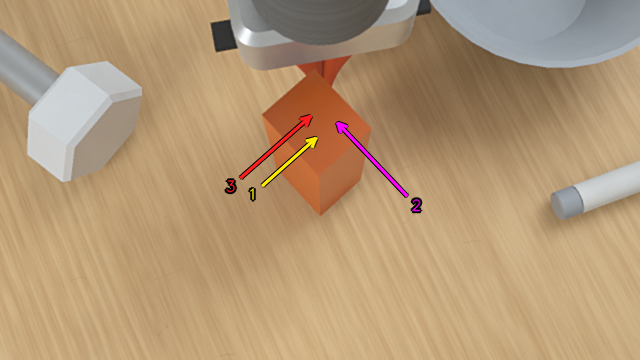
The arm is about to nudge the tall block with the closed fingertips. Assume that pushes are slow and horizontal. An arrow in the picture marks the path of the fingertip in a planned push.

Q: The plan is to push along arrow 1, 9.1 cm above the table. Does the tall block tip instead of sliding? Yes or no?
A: Yes
